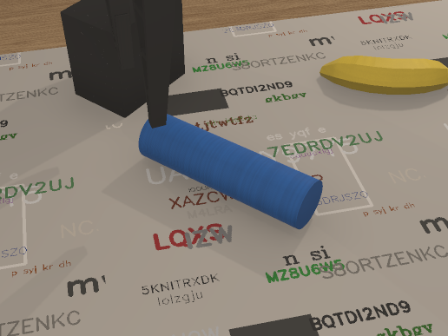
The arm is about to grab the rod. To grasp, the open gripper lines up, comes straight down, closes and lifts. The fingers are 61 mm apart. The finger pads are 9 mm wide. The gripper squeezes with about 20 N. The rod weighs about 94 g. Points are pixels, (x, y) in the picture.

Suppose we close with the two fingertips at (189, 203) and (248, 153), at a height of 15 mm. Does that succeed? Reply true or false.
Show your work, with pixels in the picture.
Way in: clear.
The fingers overlap it by 19 mm from their tips.
Width at the pads: 33 mm
Once gripped, the pads press on it head-on.
Weight: about 94 g
Center of mass: (227, 167), 1 mm horizontally from the middle of where it's gripped
The pads can hold that.
Answer: true
